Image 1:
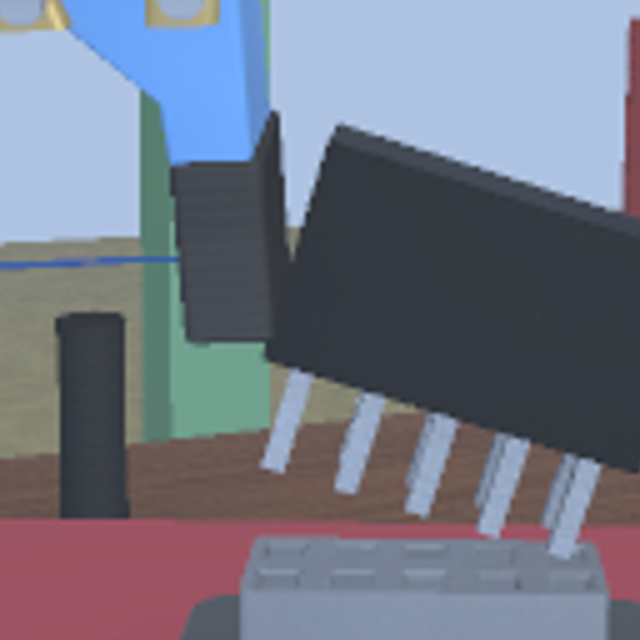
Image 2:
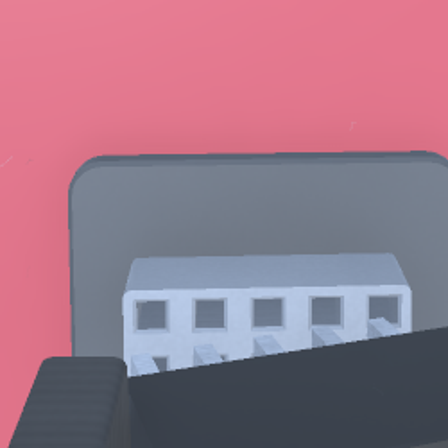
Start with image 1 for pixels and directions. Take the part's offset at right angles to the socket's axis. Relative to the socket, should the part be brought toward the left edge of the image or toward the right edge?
It should be brought toward the right edge.
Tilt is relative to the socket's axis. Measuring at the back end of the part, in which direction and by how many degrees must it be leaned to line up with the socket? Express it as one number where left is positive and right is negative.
+17°
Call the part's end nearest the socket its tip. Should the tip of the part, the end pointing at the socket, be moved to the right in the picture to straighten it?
Yes
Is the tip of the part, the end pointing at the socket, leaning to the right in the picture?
No
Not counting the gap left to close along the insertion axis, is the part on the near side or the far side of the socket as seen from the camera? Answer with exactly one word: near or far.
near
